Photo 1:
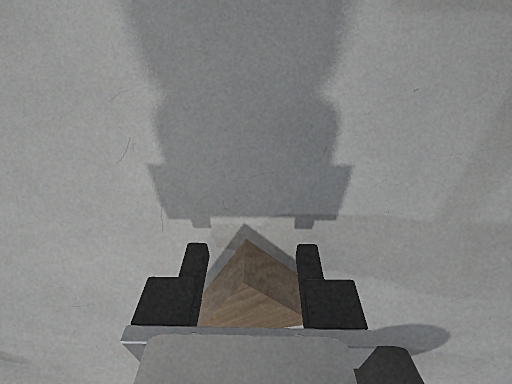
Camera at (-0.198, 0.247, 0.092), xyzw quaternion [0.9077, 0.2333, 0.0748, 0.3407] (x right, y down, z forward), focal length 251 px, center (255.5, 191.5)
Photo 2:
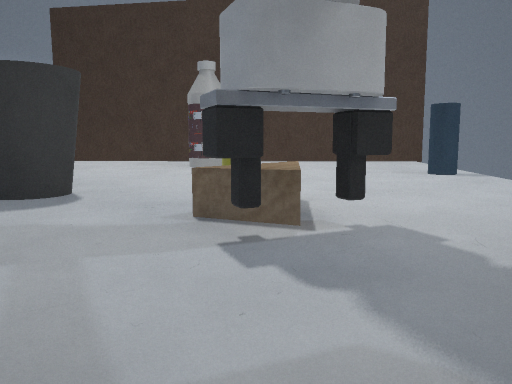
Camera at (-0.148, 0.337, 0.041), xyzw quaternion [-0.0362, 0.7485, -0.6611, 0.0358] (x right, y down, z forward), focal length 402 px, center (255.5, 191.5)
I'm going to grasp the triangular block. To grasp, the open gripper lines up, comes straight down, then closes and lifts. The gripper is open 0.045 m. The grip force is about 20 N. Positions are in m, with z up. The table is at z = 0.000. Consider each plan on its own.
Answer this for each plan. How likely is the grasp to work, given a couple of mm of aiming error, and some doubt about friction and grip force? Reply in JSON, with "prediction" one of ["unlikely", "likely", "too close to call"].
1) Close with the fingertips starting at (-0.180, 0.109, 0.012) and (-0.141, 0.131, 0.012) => {"prediction": "unlikely"}
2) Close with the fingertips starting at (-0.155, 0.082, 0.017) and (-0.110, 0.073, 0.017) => {"prediction": "likely"}
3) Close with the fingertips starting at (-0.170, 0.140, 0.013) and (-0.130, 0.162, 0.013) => {"prediction": "unlikely"}
